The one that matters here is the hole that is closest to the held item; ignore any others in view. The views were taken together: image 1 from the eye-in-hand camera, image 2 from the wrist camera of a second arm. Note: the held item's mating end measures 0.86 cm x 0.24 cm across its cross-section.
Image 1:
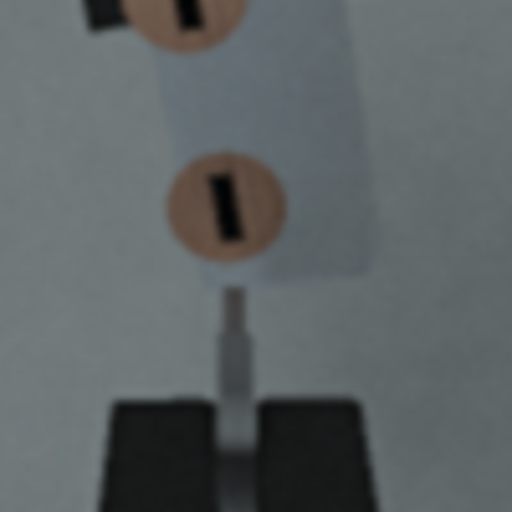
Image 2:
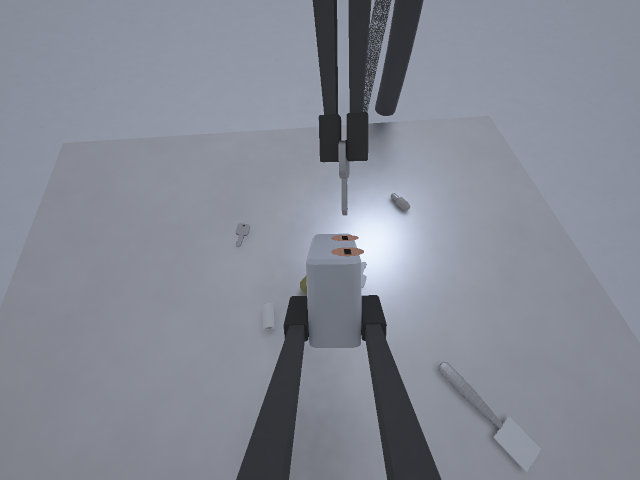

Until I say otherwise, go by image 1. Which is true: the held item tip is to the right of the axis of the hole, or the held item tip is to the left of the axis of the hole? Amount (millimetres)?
1 mm right

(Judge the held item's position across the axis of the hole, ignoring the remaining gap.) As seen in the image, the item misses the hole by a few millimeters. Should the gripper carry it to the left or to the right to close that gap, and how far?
To the left, 1 mm

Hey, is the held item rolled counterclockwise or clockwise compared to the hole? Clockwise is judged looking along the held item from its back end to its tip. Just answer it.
clockwise

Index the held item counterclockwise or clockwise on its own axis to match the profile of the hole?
counterclockwise

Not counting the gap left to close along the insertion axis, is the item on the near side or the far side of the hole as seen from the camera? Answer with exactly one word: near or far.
far

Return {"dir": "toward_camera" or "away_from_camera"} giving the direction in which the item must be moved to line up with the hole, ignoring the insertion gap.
{"dir": "toward_camera"}

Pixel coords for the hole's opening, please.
(226,208)

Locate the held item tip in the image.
(234,308)

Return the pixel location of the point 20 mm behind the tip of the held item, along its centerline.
(235,399)

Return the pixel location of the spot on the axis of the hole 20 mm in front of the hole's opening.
(226,283)

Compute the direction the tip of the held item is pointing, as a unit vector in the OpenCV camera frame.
[0.04, -0.34, 0.94]

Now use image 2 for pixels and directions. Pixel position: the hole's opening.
(344,237)

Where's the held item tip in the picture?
(344,215)

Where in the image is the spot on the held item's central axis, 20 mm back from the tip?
(344,177)

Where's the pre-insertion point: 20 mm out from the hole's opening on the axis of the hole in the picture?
(344,200)

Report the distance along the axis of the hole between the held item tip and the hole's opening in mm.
11 mm

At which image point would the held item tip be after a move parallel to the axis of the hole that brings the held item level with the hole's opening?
(345,234)

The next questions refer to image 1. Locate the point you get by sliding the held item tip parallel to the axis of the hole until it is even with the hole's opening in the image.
(233,266)
